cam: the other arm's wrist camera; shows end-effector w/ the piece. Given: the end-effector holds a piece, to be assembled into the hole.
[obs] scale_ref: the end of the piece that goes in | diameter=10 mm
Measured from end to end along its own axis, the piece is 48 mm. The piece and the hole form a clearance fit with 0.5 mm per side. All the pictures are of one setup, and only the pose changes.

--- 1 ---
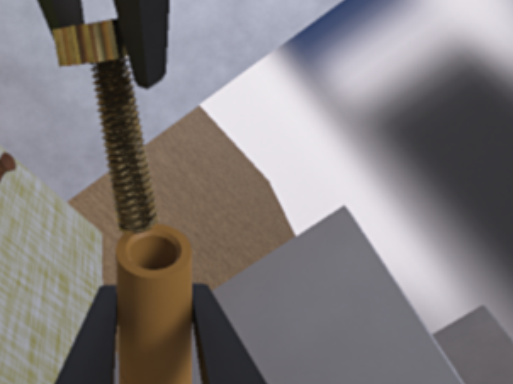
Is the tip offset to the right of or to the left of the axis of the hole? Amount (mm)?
Left, 3 mm
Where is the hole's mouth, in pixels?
[153, 248]
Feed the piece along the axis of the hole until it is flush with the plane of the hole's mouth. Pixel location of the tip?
[138, 239]

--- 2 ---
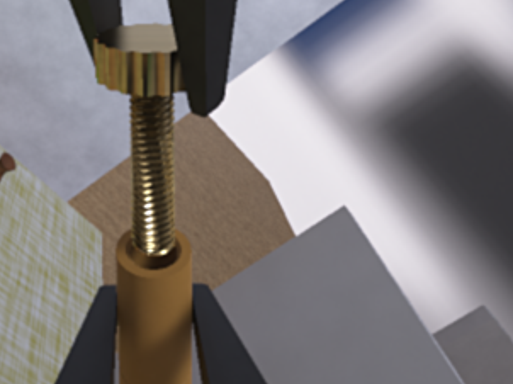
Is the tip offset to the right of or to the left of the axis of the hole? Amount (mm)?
0 mm
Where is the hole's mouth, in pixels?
[153, 248]
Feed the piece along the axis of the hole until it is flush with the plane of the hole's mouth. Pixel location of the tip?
[153, 248]

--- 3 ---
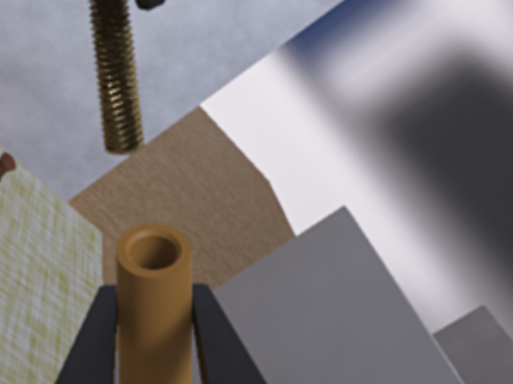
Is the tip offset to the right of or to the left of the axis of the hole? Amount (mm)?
Left, 6 mm
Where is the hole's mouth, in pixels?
[153, 248]
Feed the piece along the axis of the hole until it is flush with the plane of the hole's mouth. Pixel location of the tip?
[126, 227]

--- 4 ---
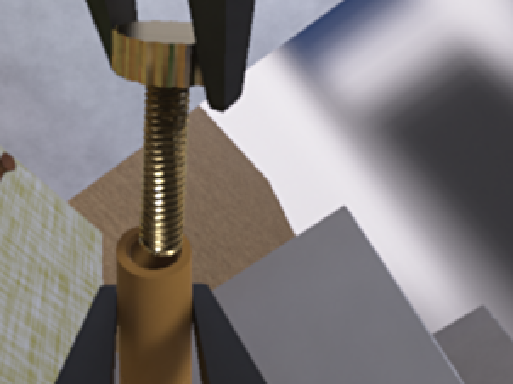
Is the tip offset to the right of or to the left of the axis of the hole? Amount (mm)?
Right, 2 mm
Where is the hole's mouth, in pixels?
[153, 248]
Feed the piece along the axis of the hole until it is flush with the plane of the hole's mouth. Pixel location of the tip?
[161, 253]

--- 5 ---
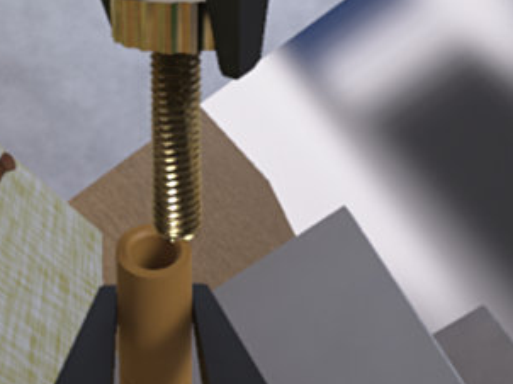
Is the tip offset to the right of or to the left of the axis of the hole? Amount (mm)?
Right, 5 mm
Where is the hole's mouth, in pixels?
[153, 248]
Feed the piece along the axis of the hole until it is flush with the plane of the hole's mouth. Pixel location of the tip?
[176, 284]

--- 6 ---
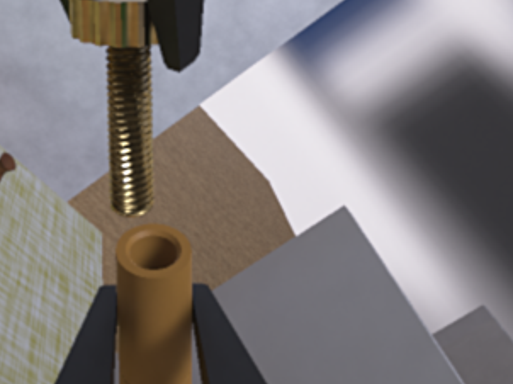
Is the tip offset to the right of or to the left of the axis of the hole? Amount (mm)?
Left, 5 mm
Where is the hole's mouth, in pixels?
[153, 248]
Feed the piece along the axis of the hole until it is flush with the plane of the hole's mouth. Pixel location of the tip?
[132, 251]

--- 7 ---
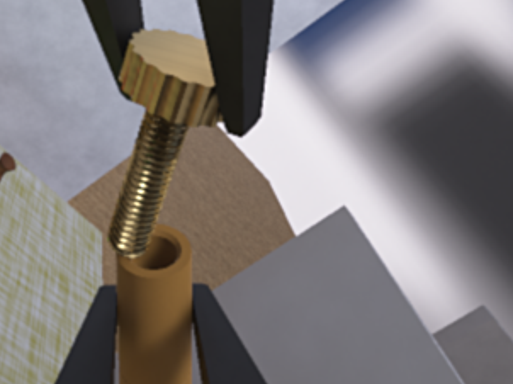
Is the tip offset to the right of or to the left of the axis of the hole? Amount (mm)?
Left, 6 mm
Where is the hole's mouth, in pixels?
[153, 248]
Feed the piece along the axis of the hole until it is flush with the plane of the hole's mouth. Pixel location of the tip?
[127, 246]

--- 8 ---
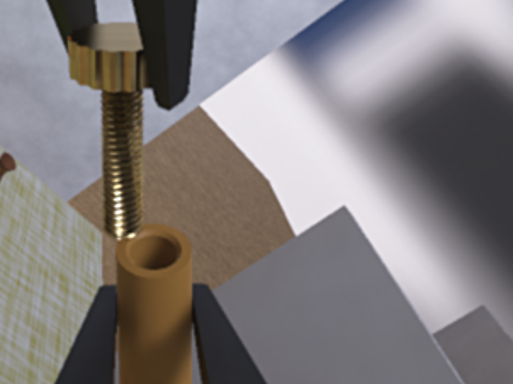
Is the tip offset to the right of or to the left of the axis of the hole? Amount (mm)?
Left, 7 mm
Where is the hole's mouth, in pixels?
[153, 248]
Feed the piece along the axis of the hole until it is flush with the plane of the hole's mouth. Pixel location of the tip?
[122, 228]
